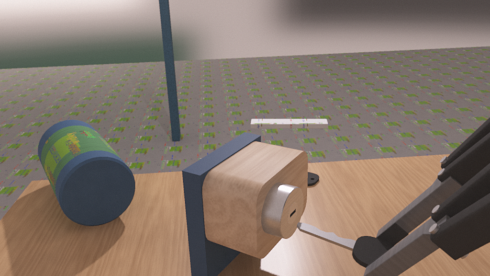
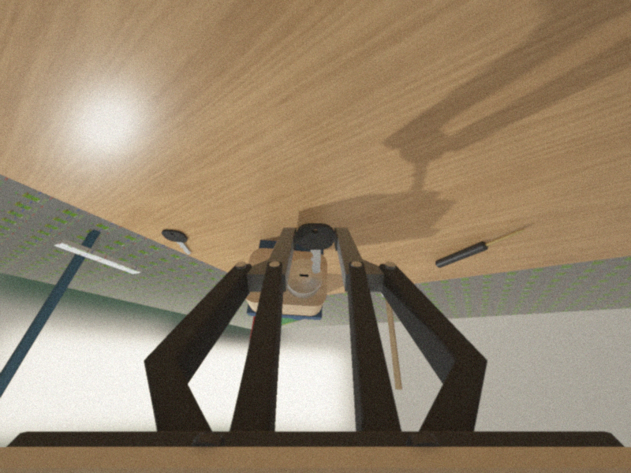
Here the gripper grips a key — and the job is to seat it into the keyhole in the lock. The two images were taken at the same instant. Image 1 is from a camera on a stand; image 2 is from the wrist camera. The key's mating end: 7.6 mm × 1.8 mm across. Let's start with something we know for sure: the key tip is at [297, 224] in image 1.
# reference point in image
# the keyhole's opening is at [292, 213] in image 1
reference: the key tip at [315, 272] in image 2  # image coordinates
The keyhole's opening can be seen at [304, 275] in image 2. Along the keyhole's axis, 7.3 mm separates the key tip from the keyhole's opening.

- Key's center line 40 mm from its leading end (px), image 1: [366, 250]
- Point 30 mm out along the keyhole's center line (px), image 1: [340, 226]
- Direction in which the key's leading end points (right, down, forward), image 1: [-0.89, -0.28, 0.35]
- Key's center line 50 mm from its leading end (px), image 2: [315, 232]
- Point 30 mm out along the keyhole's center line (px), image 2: [306, 260]
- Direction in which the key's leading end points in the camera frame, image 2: [0.00, 0.64, 0.77]
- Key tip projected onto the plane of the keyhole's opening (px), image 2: [314, 275]
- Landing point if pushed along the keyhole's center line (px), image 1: [286, 221]
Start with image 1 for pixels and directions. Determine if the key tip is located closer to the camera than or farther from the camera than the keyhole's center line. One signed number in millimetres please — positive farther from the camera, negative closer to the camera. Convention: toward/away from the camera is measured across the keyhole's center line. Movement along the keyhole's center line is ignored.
-7.1
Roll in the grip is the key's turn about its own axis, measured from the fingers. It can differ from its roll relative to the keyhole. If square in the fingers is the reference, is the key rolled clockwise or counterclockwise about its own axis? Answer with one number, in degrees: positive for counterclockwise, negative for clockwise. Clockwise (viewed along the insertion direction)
-1
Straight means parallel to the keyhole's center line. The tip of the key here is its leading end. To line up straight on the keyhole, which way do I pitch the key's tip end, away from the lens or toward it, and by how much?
Away from the lens, 10°
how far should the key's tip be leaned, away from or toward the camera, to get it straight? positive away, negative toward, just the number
+10°
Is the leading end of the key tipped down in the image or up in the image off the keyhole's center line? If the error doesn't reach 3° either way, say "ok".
Up
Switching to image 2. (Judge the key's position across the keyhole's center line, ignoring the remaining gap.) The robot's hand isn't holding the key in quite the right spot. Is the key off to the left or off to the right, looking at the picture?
It's off to the right.
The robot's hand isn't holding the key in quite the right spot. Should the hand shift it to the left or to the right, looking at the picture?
It should shift it to the left.
